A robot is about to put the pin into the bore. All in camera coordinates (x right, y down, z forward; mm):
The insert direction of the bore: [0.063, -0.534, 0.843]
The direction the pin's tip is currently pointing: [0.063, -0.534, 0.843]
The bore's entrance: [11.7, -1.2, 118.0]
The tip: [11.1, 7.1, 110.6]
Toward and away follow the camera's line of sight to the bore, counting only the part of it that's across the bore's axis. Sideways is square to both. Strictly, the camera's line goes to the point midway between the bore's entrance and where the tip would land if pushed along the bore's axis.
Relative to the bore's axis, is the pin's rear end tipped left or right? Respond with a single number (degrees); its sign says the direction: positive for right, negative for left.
0

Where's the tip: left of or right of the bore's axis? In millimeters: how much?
0.2 mm left

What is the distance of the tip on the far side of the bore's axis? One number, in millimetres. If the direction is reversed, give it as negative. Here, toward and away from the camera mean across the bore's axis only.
3.0
